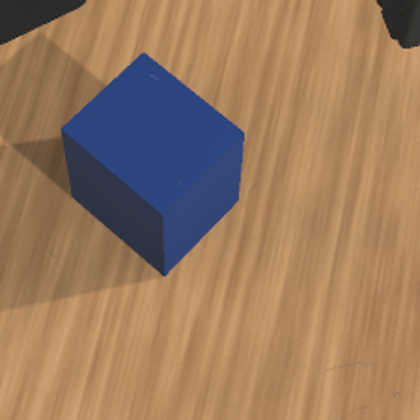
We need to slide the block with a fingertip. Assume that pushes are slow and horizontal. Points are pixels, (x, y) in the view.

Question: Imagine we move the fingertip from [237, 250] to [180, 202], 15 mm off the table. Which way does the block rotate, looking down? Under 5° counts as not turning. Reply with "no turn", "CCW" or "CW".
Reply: no turn
